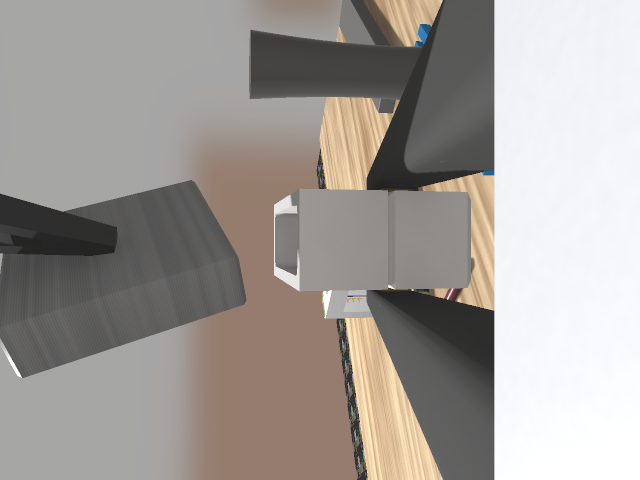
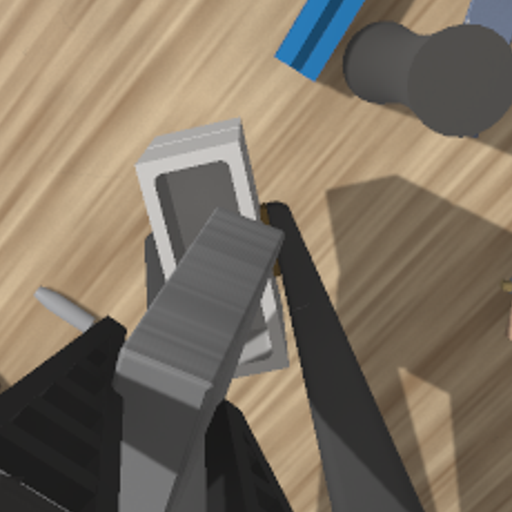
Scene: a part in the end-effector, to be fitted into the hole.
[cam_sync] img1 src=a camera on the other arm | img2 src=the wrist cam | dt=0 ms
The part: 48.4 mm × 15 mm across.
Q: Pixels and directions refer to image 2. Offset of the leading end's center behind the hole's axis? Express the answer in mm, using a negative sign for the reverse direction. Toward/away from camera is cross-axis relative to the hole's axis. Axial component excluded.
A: +2.6
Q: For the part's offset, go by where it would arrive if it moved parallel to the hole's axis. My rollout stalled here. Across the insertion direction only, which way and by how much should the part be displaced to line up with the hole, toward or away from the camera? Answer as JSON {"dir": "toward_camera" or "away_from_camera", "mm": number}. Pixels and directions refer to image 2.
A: {"dir": "toward_camera", "mm": 2.6}
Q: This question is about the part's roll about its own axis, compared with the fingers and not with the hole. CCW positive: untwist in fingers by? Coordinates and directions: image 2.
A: -26°
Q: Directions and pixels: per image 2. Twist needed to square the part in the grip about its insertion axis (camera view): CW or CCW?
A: CW
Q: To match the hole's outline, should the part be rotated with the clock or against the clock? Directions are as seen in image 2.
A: against
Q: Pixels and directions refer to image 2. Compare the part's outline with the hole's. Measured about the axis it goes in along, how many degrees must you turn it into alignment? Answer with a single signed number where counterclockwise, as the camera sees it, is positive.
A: +31 degrees
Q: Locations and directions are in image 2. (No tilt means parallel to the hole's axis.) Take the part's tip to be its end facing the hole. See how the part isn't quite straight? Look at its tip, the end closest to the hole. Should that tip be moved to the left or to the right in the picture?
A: Left
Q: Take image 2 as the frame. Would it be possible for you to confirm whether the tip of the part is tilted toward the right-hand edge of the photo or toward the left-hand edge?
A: It is tilted toward the right-hand edge.
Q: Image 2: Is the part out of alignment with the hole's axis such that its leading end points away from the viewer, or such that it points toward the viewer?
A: Toward
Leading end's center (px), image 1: (218, 235)
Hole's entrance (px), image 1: (284, 240)
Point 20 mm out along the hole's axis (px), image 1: (215, 240)
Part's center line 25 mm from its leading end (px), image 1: (127, 261)
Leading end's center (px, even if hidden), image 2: (221, 309)
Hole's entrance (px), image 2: (215, 270)
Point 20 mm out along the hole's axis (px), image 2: (211, 299)
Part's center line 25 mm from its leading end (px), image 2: (186, 376)
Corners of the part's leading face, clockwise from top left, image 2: (220, 208), (282, 232), (222, 397), (169, 375)
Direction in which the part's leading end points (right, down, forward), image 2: [0.26, -0.50, 0.83]
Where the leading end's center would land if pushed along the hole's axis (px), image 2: (223, 281)
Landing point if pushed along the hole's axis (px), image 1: (285, 235)
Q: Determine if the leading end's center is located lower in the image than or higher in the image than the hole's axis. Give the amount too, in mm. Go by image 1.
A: 1.4 mm higher
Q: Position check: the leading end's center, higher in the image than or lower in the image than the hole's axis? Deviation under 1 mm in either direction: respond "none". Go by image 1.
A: Higher
